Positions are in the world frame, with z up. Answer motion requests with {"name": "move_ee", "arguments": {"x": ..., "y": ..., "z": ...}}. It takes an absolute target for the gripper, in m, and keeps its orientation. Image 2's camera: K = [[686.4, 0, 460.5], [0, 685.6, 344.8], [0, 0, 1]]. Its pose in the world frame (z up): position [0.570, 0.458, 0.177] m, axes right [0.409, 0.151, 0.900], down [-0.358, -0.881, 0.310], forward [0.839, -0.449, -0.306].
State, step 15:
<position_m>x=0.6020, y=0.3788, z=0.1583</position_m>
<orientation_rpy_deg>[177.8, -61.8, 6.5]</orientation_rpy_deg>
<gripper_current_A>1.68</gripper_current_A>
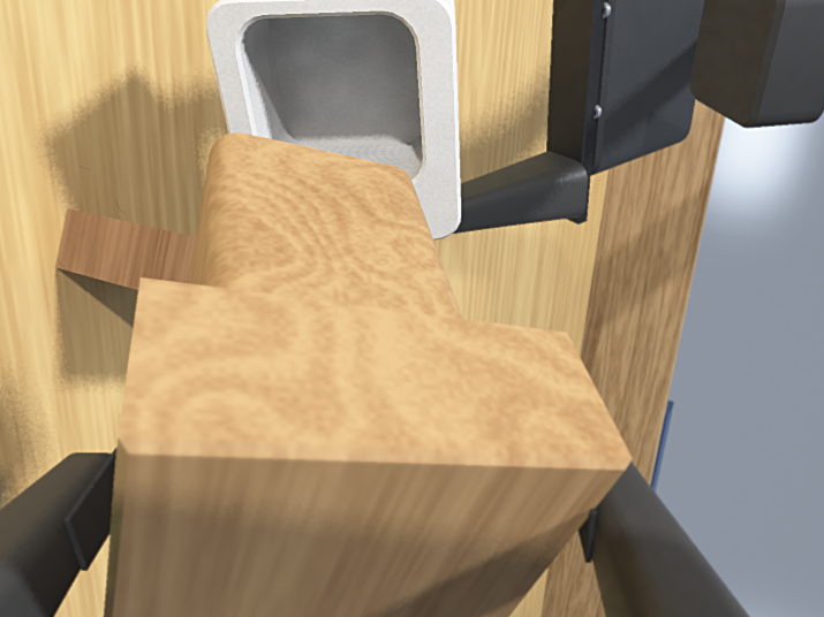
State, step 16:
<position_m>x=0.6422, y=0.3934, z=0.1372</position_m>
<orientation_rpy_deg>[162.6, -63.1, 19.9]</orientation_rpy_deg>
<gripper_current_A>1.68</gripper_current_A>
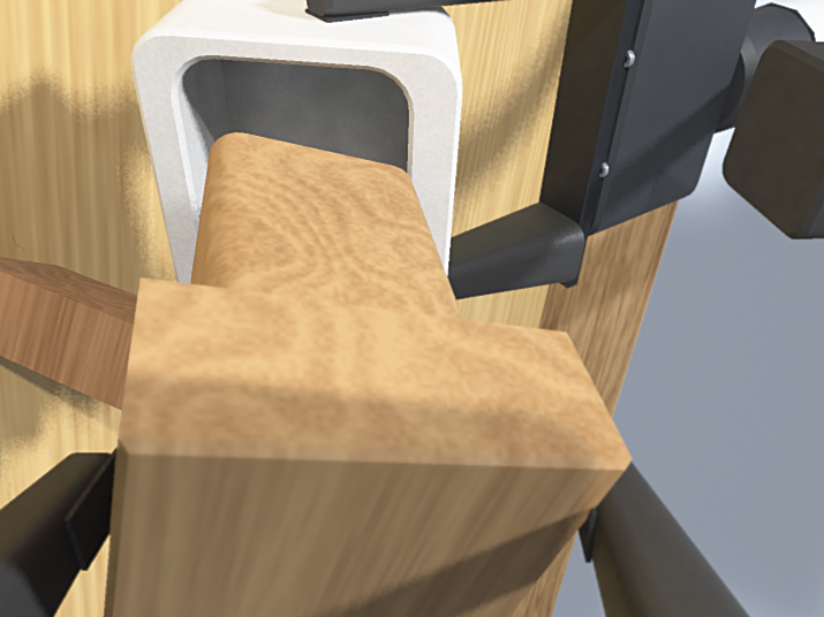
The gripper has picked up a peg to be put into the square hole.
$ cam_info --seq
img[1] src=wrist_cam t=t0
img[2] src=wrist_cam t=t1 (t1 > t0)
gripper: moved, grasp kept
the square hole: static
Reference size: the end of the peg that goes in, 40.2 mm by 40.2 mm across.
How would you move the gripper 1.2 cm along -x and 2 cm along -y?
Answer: {"name": "move_ee", "arguments": {"x": 0.6302, "y": 0.3734, "z": 0.1372}}
